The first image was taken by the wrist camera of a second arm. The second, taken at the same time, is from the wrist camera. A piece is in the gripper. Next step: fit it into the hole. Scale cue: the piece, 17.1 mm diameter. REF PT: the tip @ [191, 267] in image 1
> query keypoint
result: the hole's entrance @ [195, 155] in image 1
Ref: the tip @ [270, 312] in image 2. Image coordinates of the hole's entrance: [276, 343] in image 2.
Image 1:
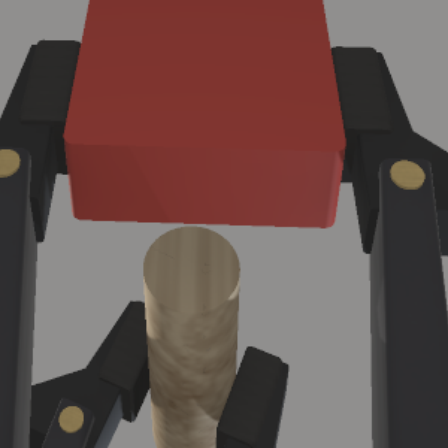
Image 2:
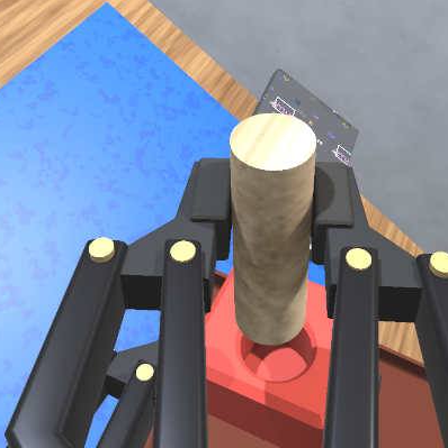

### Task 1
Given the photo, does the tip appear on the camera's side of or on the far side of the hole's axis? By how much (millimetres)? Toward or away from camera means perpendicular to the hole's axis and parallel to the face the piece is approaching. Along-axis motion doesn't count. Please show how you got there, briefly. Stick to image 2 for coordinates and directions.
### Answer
Image 2: tip at [270, 312], hole at [276, 343]
Image 1: tip at [191, 267], hole at [195, 155]
Let g be the gap along the axis, d the offset away from image 2's camera, and s the offset to the right in image 2
s ≈ -1.8 mm
In image 2 it looks 6.7 mm out along the axis: 0.54 g + 0.84 d + 0.01 s = 6.7
In image 1 it looks 19.0 mm out along the axis: 0.66 g - 0.7 d - 0.27 s = 19.0
Solving: g = 21.7 mm, d = -6.0 mm
Answer: Camera's side, 6.0 mm
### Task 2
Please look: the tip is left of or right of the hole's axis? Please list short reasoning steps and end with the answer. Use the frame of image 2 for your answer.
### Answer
Tip at [270, 312], hole at [276, 343]
Gap along the axis ≈ 21.8 mm
Pushed straight in, it lands at [268, 364]
Its miss has a component of 6.9 px left
Scale that way ≈ 3.8 px/mm
Offset = 6.9 / 3.8 = 1.8 mm
Answer: Left
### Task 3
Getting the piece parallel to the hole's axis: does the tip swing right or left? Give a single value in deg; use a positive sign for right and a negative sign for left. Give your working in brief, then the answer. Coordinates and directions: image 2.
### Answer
Tip at [270, 312]
50 mm back along its center line: [272, 158]
If it were straight, that would be at [274, 159]
The difference has a component of 2.1 px left
At about 4.97 px/mm, that's 2.1 / 4.97 = 0.4 mm
Its rear end leans asin(0.4 / 50) = 0° that way
Answer: 0
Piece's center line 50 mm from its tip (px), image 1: [193, 415]
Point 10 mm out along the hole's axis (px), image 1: [194, 194]
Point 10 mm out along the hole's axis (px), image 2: [276, 320]
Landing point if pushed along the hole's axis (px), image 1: [191, 185]
